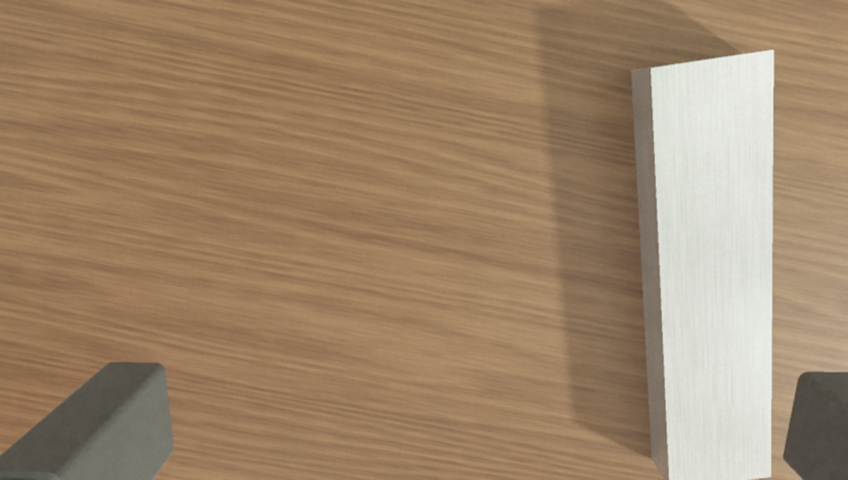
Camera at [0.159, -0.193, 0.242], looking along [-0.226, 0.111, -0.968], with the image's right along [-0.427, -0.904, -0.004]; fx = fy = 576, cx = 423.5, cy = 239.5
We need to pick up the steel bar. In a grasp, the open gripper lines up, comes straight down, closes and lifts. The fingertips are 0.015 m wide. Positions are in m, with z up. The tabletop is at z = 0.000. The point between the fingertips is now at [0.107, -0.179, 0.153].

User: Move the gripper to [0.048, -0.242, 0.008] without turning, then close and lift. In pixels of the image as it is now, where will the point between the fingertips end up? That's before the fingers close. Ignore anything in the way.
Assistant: [640, 284]

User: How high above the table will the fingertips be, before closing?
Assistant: 0.008 m

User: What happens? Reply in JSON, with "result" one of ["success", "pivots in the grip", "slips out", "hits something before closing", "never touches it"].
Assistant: {"result": "success"}

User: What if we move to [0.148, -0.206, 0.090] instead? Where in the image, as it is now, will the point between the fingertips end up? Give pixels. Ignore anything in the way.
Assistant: [489, 109]

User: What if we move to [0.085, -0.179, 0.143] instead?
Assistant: [519, 473]

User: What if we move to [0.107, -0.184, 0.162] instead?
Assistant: [516, 431]

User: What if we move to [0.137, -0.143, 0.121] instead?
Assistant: [266, 284]
